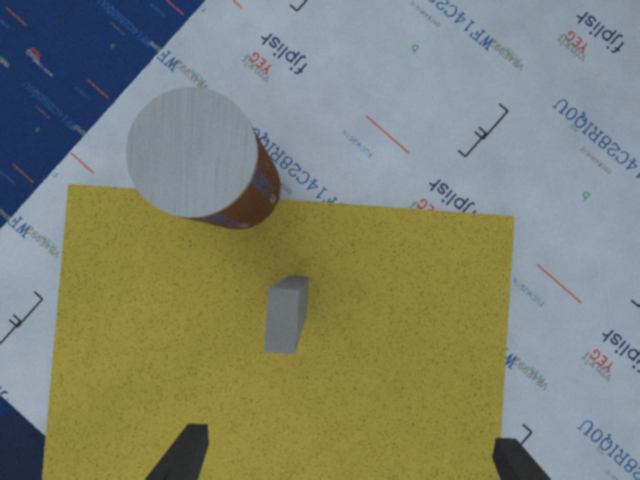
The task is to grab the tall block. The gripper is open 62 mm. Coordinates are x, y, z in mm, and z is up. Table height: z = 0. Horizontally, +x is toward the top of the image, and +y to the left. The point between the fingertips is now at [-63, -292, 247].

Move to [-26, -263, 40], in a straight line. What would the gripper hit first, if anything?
Nothing
